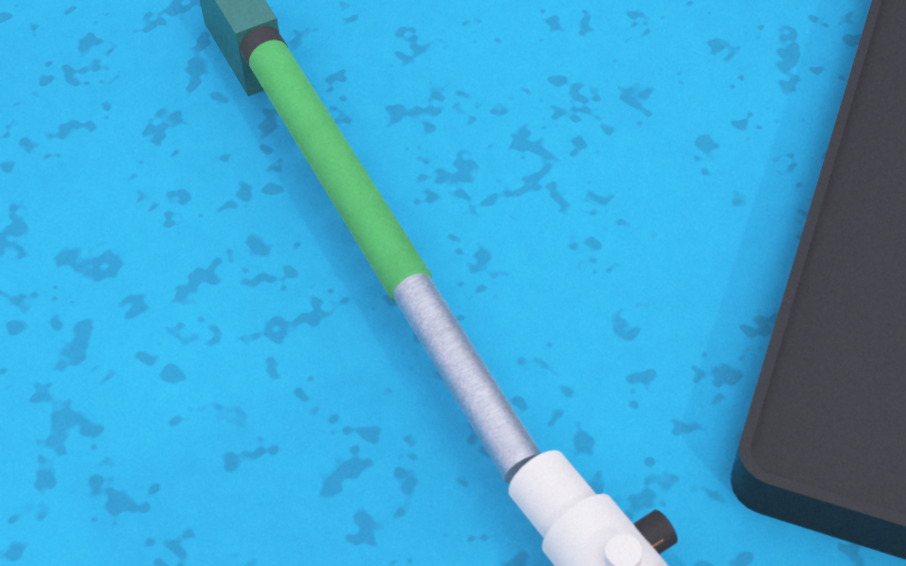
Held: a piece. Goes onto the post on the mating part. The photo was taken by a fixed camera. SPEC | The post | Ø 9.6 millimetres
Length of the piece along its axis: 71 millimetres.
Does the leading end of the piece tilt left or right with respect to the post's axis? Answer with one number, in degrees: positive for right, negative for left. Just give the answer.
-7
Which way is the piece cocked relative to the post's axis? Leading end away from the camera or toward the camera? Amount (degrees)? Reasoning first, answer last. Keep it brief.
Leading end at x=535, y=473
20 mm back along its center line: x=593, y=544
If it were straight, that would be at x=584, y=552
The difference has a component of 0.6 px toward the camera
At about 1.75 px/mm, that's 0.6 / 1.75 = 0.3 mm
Its back end leans asin(0.3 / 20) = 1° that way, so its leading end points away from the camera
So: 1° away
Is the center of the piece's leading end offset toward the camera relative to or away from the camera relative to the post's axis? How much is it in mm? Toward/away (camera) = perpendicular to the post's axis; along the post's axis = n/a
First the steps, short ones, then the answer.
Leading end at x=535, y=473, post at x=524, y=469
Gap along the axis ≈ 2.2 mm
Pushed straight on, it lands at x=529, y=465
Its miss has a component of 0.5 px toward the camera
Scale that way ≈ 1.97 px/mm
Offset = 0.5 / 1.97 = 0.3 mm
So: 0.3 mm toward
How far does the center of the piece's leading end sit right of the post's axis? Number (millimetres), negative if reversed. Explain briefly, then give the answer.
Leading end at x=535, y=473, post at x=524, y=469
Gap along the axis ≈ 2.2 mm
Pushed straight on, it lands at x=529, y=465
Its miss has a component of 6.6 px right
Scale that way ≈ 4.82 px/mm
Offset = 6.6 / 4.82 = 1.4 mm
So: 1.4
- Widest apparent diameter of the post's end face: 46 px
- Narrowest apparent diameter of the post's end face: 19 px
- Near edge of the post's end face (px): x=519, y=461
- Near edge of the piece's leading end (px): x=527, y=461
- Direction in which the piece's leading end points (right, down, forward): [-0.55, -0.64, 0.53]
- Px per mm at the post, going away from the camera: 2.0
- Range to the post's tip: 30.9 cm
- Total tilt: 7°
